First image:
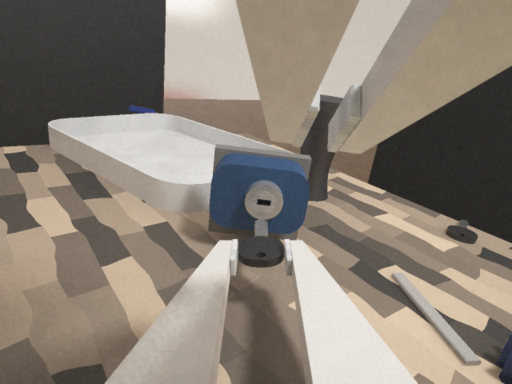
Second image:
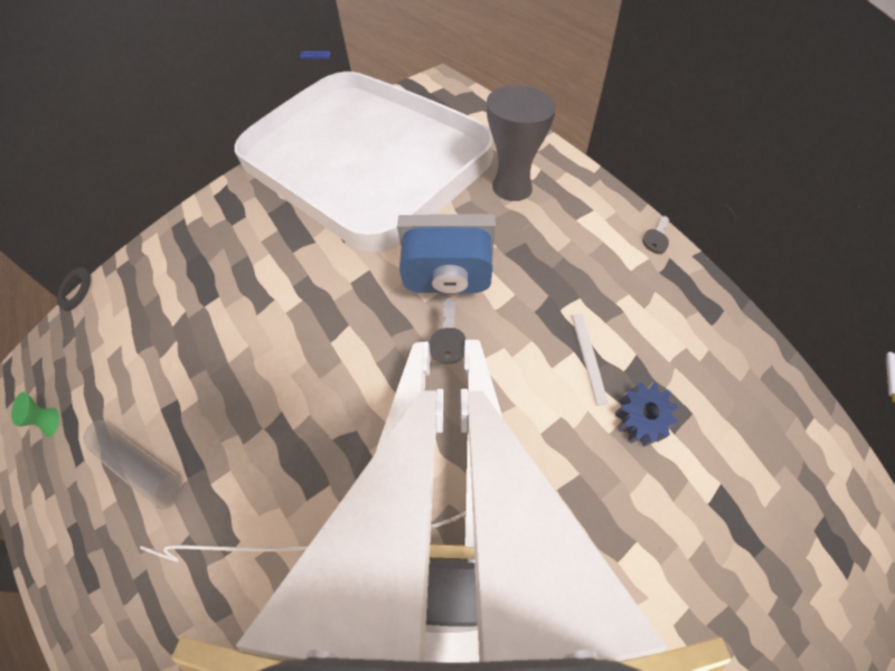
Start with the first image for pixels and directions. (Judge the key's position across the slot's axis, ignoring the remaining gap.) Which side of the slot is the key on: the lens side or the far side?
the far side
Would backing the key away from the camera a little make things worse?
Yes
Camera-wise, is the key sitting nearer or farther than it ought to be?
farther
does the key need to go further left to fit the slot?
no
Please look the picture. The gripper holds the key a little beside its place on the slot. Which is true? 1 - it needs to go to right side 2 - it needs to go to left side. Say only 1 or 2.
1
